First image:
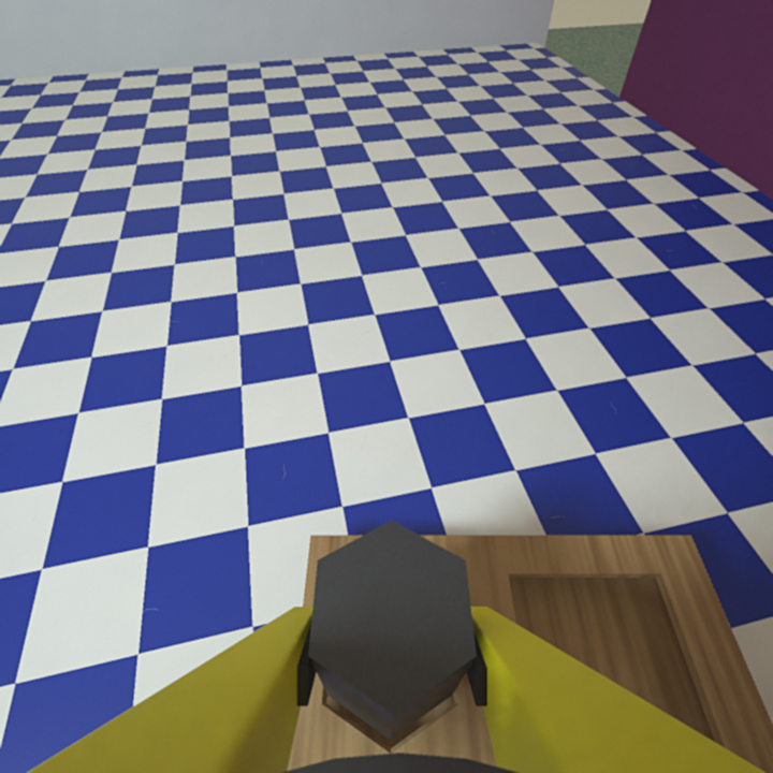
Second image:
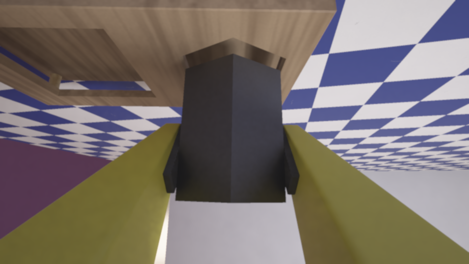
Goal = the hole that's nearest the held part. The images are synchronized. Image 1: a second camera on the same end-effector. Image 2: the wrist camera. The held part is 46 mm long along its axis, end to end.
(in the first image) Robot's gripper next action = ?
It's lined up and straight, so guide it straight in.
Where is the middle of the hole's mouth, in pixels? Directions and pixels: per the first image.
[390, 659]
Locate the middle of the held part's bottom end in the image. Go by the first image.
[389, 655]
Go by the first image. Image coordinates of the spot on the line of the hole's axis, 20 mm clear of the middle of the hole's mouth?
[390, 642]
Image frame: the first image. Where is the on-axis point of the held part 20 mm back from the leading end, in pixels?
[390, 636]
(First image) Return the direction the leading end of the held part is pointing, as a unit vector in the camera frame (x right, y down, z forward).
[0.00, 0.66, 0.75]
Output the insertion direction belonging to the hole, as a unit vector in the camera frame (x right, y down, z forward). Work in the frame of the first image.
[0.00, 0.66, 0.75]
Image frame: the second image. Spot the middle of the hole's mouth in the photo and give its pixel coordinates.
[232, 73]
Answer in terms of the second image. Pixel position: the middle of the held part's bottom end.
[232, 82]
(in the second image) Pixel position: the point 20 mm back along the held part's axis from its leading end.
[231, 130]
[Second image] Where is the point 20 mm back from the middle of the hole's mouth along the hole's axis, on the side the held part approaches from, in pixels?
[231, 120]
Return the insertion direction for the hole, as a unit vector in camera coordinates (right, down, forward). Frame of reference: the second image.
[0.01, -0.97, 0.26]
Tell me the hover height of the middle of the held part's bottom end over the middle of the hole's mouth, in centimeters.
0.4
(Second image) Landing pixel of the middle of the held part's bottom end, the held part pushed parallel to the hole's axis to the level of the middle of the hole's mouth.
[232, 74]
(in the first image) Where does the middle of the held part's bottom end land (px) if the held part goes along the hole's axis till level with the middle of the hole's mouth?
[389, 658]
